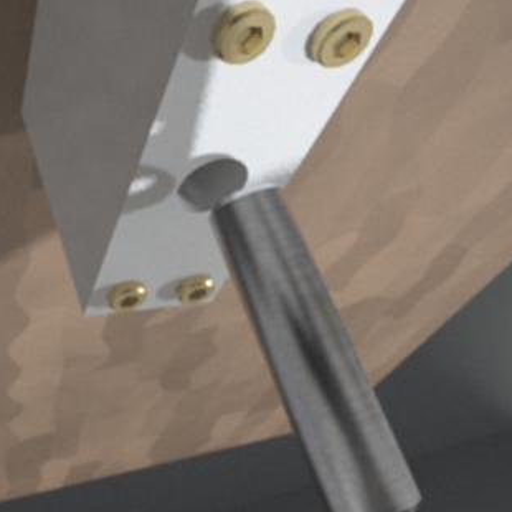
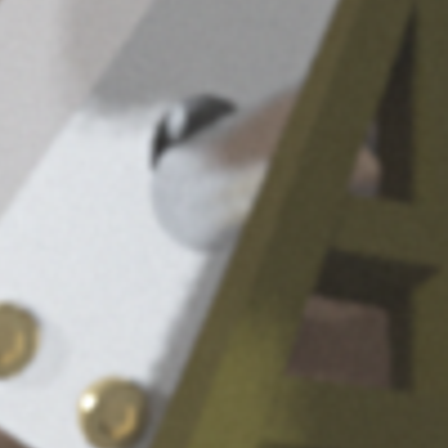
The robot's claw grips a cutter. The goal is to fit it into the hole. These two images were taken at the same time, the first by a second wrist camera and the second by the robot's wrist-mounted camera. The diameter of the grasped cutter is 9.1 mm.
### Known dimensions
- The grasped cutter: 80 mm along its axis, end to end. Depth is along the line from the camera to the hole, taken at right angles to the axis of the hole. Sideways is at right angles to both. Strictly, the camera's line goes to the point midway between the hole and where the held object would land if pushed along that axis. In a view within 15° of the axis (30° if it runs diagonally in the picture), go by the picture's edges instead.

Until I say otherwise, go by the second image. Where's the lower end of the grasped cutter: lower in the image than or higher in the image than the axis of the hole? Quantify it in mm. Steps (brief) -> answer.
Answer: Leading end at (200, 197), hole at (203, 152)
Gap along the axis ≈ 5.4 mm
Pushed straight in, it lands at (179, 185)
Its miss has a component of 40.8 px down in the image
Scale that way ≈ 12.25 px/mm
Offset = 40.8 / 12.25 = 3.3 mm
So: 3.3 mm lower
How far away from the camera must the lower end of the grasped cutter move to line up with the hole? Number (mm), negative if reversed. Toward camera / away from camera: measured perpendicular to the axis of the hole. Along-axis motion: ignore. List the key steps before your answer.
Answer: The second image: leading end at (200, 197), hole at (203, 152)
The first image: leading end at (242, 198), hole at (212, 186)
Let g be the gap along the axis, d the offset away from the second image's camera, and s the offset downward in the second image
s ≈ 3.3 mm
In the second image it looks 1.3 mm out along the axis: 0.36 g + 0.93 d - 0.03 s = 1.3
In the first image it looks 2.9 mm out along the axis: 0.8 g - 0.32 d - 0.5 s = 2.9
Solving: g = 5.4 mm, d = -0.6 mm
So: 0.6
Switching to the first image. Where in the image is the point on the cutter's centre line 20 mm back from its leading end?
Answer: (312, 363)
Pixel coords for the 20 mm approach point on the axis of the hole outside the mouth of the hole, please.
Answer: (282, 320)
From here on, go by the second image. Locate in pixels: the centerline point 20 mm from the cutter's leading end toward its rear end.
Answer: (306, 149)
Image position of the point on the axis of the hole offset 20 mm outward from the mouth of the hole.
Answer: (294, 196)
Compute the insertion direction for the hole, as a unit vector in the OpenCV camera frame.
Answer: [-0.35, 0.03, 0.94]
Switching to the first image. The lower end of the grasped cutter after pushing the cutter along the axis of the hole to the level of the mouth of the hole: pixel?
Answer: (224, 166)
